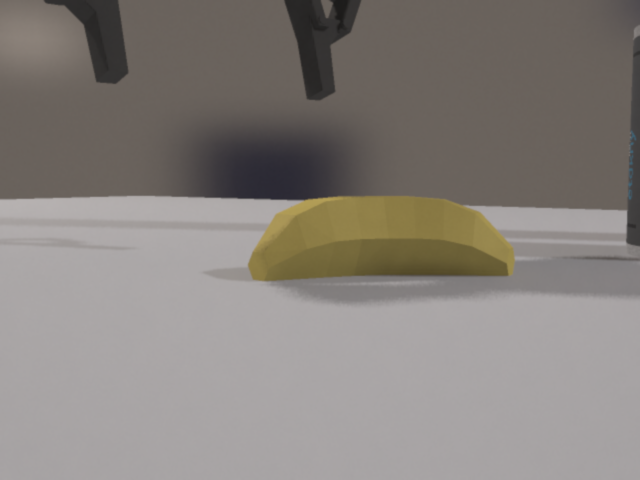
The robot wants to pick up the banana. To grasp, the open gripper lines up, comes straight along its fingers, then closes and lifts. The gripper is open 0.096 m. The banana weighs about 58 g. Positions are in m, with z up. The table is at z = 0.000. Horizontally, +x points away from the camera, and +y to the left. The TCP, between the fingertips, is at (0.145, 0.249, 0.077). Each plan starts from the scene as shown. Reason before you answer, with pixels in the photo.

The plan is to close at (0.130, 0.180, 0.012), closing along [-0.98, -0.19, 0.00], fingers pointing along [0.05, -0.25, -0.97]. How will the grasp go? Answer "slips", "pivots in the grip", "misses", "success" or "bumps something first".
Open fingertips: (362, 231) and (428, 252)
Their height above the table: 0.012 m
Way in: clear.
The fingers overlap it by 0.021 m from their tips.
Width at the pads: 0.035 m
Once gripped, the pads press on it head-on.
Weight: about 58 g
Center of mass: (380, 238)
The pads can hold that.
Answer: success

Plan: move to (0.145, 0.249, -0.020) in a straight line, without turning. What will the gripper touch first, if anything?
Path of the gripper's tip: (227, 87) to (230, 310)
Height above the table: 0.077 m to -0.020 m
After 0.076 m, a finger hits the table at (318, 255).
Answer: The table

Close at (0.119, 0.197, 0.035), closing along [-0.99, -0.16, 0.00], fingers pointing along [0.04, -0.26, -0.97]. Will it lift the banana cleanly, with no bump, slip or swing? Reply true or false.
Open fingertips: (330, 184) and (380, 188)
Their height above the table: 0.035 m
Way in: clear.
Between the pads: nothing. They close 0.003 m short of it.
Answer: false

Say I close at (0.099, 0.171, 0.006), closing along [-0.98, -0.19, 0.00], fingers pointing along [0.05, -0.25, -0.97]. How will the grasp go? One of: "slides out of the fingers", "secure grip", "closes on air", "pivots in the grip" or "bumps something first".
Open fingertips: (386, 250) and (471, 281)
Their height above the table: 0.006 m
Way in: clear.
The fingers overlap it by 0.027 m from their tips.
Width at the pads: 0.038 m
Once gripped, the pads press on it about 15° from head-on.
Weight: about 58 g
Center of mass: (380, 238)
The pads can hold that.
Answer: secure grip

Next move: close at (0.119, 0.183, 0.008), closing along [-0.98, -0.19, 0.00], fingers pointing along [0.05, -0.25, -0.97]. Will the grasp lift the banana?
Open fingertips: (356, 241) and (424, 266)
Their height above the table: 0.008 m
Way in: clear.
The fingers overlap it by 0.025 m from their tips.
Width at the pads: 0.035 m
Once gripped, the pads press on it head-on.
Weight: about 58 g
Center of mass: (380, 238)
The pads can hold that.
Answer: Yes.

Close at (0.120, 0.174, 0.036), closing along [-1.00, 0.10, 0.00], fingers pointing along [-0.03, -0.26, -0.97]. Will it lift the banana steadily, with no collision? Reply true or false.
Open fingertips: (411, 185) and (406, 182)
Their height above the table: 0.036 m
Way in: clear.
Between the pads: nothing. They close 0.004 m short of it.
Answer: false
